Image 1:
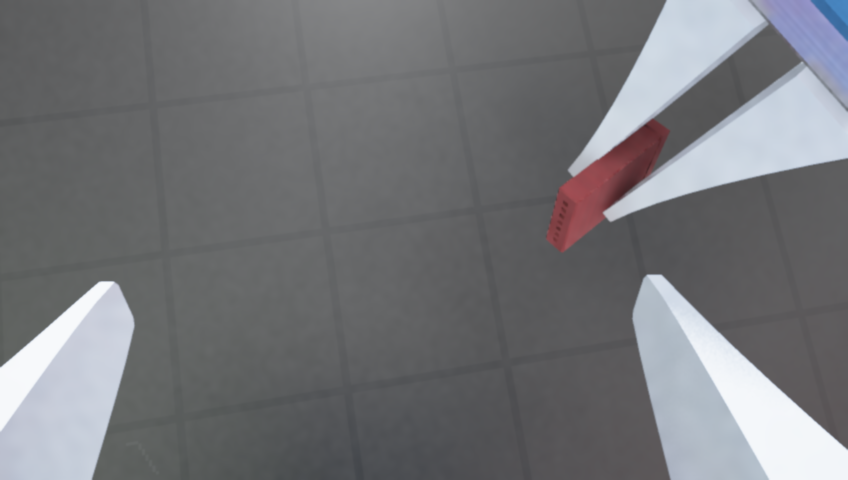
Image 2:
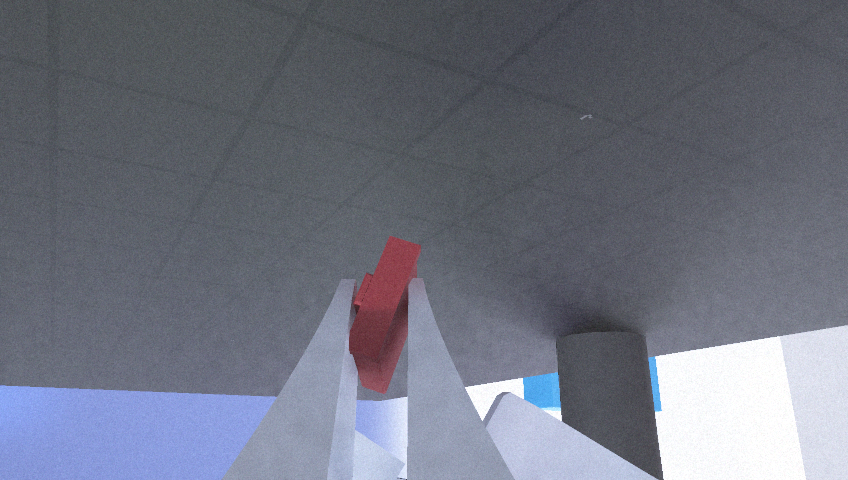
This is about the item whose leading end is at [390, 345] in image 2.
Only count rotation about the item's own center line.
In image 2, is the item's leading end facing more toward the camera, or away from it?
Away
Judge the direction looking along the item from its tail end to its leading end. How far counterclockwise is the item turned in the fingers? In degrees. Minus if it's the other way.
-20
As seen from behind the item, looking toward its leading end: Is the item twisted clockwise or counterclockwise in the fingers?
Clockwise
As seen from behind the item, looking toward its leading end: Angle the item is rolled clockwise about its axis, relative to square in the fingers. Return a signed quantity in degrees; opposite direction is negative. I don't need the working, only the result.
+20
